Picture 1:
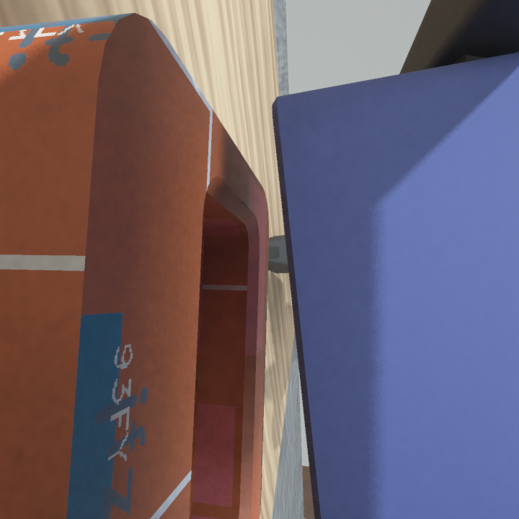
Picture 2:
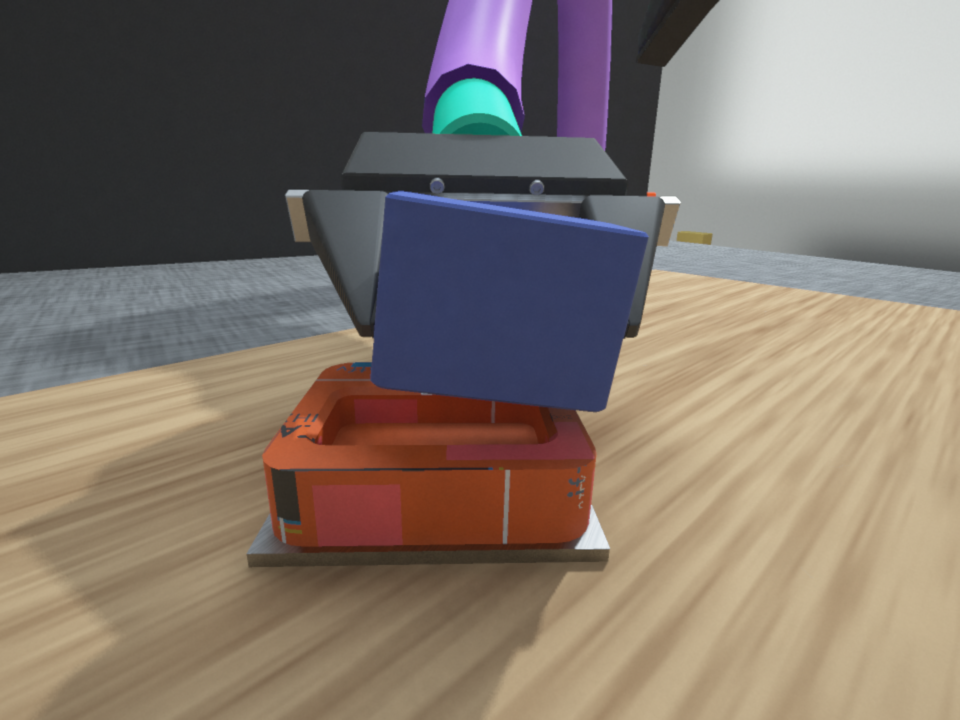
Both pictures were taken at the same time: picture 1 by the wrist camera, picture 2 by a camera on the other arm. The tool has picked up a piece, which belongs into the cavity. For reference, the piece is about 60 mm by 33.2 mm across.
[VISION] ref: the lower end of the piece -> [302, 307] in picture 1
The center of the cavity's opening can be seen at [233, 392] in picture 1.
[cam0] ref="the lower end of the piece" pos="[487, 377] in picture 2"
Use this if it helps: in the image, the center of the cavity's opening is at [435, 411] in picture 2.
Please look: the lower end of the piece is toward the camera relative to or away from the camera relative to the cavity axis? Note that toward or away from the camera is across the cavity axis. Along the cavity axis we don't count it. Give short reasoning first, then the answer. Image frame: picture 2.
Picture 2: leading end at [487, 377], cavity at [435, 411]
Picture 1: leading end at [302, 307], cavity at [233, 392]
Let g be the gap along the axis, d the offset away from picture 2's camera, and s the offset to the right in picture 2
s ≈ 14.3 mm
In picture 2 it looks 9.1 mm out along the axis: 0.91 g + 0.42 d - 0.02 s = 9.1
In picture 1 it looks 10.1 mm out along the axis: 0.97 g - 0.23 d - 0.05 s = 10.1
Solving: g = 10.9 mm, d = -1.2 mm
=> toward
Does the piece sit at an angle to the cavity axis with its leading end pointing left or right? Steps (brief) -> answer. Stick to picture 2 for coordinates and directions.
Leading end at [487, 377]
30 mm back along its center line: [504, 268]
If it were straight, that would be at [489, 267]
The difference has a component of 15.0 px right
At about 3.91 px/mm, that's 15.0 / 3.91 = 3.8 mm
Its rear end leans asin(3.8 / 30) = 7° that way, so its leading end points left
=> left
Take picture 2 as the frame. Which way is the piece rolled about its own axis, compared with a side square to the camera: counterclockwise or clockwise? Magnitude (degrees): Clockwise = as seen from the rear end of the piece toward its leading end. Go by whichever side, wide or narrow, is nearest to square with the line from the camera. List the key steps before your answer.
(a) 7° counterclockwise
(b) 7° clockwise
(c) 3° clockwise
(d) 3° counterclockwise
Across its leading end, its midline runs from [380, 364] to [589, 389]
Square to the camera, that would run from [382, 360] to [592, 394]
So it's rolled about 7° counterclockwise
=> a
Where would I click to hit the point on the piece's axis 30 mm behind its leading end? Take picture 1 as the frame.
[498, 289]
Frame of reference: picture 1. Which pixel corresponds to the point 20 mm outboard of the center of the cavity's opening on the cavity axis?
[358, 402]
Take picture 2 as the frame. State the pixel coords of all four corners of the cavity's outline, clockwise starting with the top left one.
[339, 388], [534, 388], [553, 440], [309, 441]
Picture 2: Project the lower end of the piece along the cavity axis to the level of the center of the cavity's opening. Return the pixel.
[486, 413]
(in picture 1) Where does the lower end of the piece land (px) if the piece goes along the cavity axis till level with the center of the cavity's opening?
[238, 305]
